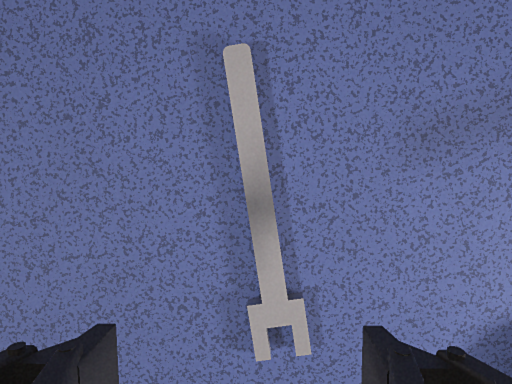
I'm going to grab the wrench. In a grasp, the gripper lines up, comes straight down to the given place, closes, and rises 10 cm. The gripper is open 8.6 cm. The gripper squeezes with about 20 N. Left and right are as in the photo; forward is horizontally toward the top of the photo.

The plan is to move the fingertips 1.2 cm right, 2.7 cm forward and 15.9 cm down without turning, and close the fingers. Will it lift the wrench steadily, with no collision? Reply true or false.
true
